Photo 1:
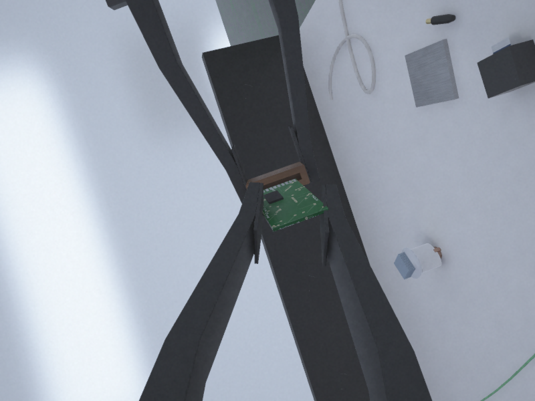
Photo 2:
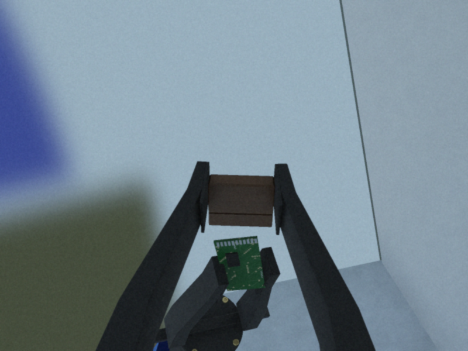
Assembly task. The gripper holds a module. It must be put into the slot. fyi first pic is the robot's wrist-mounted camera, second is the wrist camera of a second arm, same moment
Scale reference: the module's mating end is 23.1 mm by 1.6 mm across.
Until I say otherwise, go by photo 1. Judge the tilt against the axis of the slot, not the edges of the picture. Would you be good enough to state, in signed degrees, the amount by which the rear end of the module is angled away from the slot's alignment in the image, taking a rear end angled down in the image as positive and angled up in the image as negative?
+8°
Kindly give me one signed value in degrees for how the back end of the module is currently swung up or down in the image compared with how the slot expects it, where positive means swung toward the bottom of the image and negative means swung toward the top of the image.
+8°
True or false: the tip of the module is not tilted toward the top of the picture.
False
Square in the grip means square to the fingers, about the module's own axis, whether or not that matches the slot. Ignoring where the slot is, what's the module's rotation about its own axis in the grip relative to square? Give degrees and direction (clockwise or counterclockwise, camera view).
17° counterclockwise
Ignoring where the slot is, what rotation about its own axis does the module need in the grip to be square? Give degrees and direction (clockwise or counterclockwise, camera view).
17° clockwise
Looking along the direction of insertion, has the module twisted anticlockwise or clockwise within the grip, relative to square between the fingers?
anticlockwise
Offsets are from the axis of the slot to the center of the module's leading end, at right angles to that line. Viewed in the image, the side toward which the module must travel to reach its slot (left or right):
Right
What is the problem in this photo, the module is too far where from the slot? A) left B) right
A
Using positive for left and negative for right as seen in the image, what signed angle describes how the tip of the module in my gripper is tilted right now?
12°
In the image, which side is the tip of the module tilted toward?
Left
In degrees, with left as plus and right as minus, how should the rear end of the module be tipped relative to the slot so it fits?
+12°
